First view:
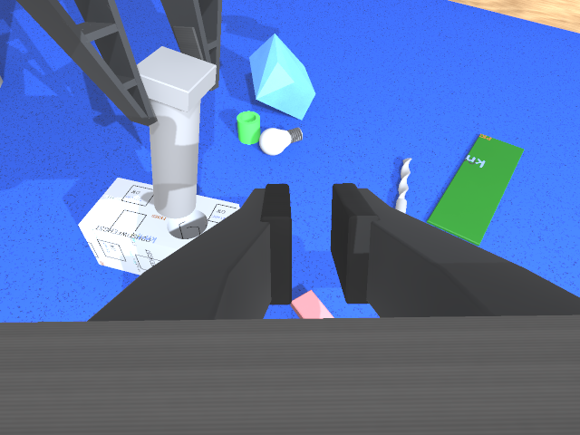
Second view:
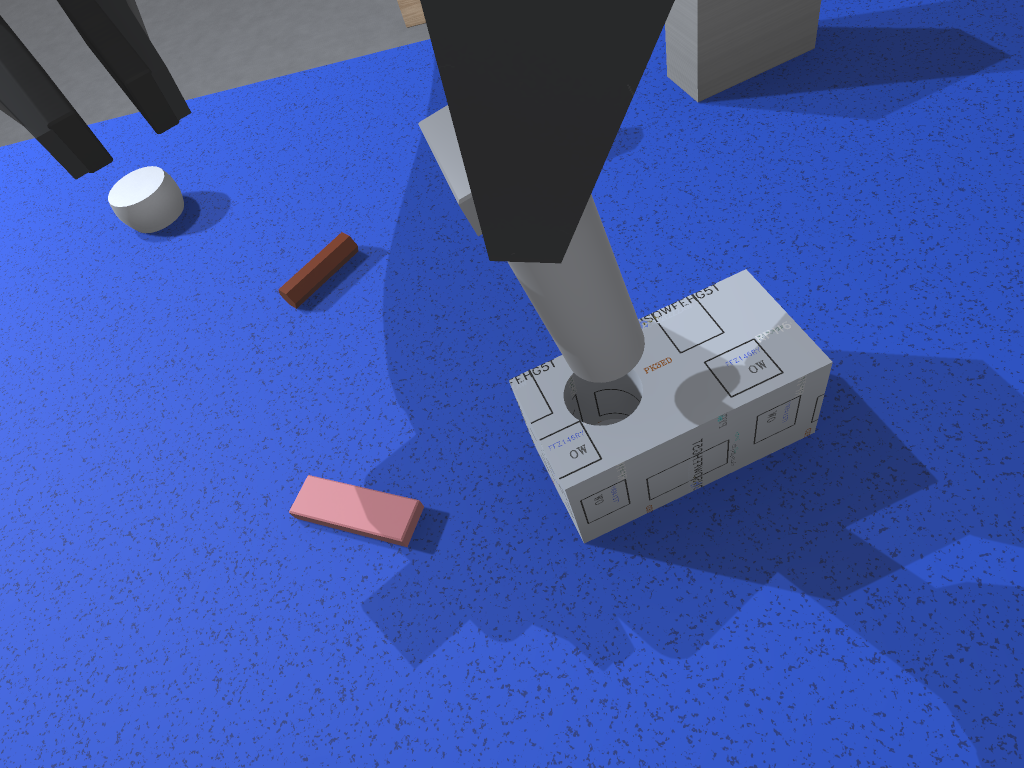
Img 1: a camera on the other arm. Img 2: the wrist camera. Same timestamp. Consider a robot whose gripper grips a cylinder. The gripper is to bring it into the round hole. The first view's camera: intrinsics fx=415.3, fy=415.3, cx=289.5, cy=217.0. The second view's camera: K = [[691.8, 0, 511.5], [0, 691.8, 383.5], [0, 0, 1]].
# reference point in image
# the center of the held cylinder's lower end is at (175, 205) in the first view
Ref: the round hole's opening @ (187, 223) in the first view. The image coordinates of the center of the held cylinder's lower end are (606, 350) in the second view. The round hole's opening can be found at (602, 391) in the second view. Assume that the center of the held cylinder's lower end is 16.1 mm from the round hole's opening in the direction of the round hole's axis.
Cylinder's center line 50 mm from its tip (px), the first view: (174, 135)
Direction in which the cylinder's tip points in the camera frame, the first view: [-0.20, 0.66, 0.72]
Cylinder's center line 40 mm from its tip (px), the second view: (567, 268)
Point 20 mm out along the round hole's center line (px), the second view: (594, 352)
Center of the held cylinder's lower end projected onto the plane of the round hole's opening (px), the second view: (612, 381)
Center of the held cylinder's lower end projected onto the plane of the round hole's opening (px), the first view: (180, 224)
